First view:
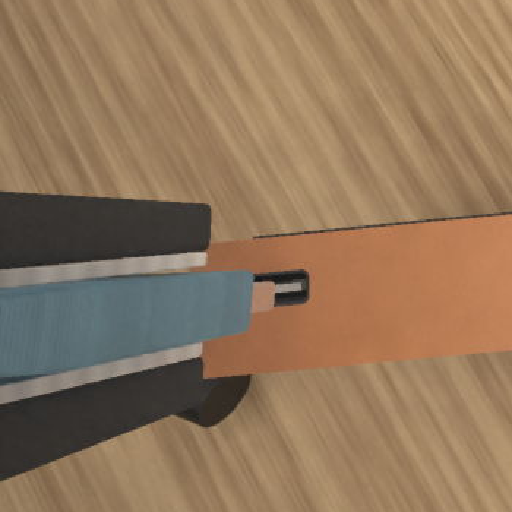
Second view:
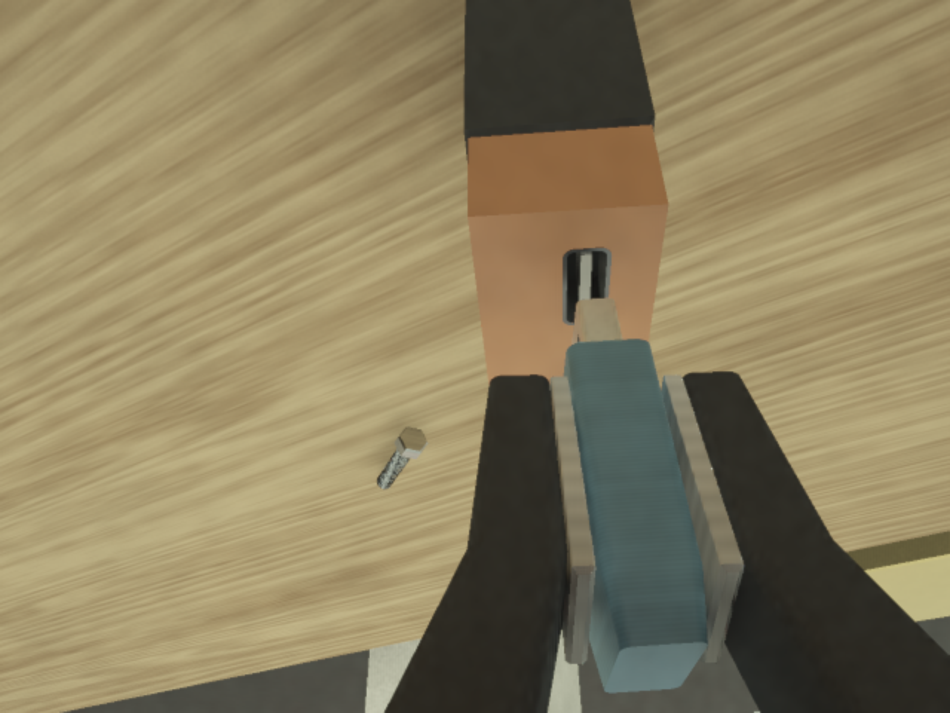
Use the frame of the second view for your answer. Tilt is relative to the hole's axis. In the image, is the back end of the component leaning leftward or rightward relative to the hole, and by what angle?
Rightward, 3°
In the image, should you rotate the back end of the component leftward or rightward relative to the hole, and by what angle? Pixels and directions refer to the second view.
Leftward, 3°
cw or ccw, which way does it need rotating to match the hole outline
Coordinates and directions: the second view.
ccw
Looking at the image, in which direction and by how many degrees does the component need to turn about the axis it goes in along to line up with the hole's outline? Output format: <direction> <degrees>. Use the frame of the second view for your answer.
counterclockwise 3
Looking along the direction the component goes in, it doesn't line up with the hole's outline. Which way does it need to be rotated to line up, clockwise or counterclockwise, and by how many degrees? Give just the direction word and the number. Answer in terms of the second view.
counterclockwise 3
